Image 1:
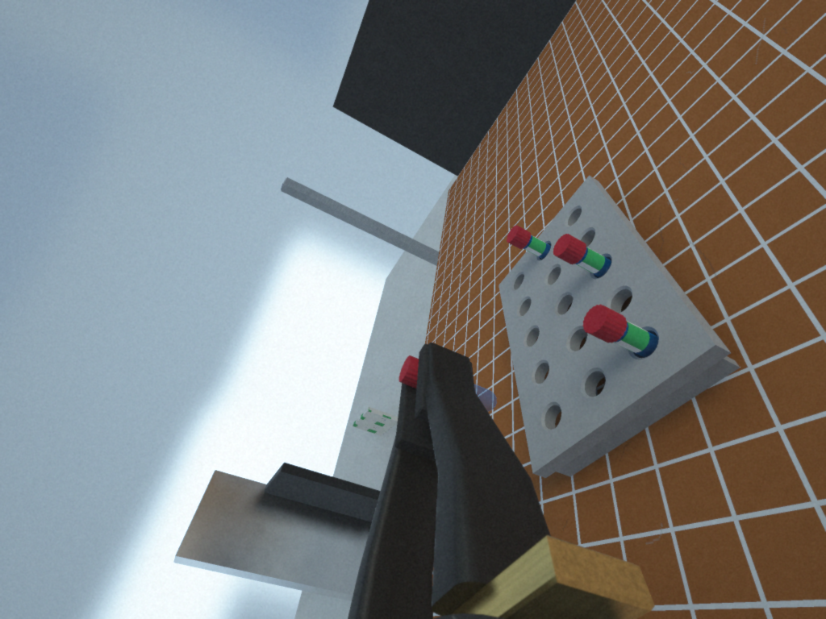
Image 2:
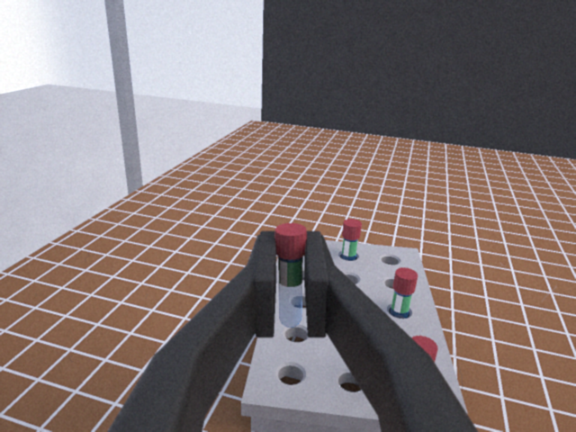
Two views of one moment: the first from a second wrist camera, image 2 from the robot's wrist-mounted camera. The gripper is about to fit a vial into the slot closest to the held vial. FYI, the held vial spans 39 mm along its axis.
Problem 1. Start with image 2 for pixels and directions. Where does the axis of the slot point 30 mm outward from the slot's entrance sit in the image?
[294, 313]
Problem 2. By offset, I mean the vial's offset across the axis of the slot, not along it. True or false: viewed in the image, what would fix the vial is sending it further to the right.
True
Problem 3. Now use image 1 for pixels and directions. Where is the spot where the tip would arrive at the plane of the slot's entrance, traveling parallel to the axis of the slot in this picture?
[551, 426]
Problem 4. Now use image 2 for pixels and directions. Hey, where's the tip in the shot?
[290, 325]
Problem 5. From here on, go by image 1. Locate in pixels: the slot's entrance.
[551, 416]
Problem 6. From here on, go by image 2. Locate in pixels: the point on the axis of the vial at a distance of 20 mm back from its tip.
[290, 277]
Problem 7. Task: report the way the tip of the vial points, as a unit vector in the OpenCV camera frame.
[0.00, 0.92, 0.39]
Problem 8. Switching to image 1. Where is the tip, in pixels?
[494, 404]
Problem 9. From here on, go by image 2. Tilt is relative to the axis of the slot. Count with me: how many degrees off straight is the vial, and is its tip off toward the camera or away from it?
3.0 degrees, toward the camera.
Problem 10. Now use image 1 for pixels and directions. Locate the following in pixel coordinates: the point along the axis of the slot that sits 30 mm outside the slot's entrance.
[490, 391]
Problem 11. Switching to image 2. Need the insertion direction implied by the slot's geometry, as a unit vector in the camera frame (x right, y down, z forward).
[-0.04, 0.90, 0.44]
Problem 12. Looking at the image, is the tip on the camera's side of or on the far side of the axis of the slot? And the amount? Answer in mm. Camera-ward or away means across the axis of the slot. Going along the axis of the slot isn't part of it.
4.3 mm to the camera's side
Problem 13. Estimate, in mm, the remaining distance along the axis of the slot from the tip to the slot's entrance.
27.8 mm
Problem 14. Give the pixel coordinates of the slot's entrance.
[290, 373]
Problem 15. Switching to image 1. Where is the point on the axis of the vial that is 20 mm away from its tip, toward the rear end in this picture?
[449, 386]
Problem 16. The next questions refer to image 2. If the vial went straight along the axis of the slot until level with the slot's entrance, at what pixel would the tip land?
[287, 381]
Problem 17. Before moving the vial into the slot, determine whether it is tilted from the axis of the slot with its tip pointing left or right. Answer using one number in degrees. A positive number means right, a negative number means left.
+2.7
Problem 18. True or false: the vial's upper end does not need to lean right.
false
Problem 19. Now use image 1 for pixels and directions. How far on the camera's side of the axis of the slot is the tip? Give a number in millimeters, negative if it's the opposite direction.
+2.4
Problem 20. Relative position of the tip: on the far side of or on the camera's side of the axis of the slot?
Camera's side
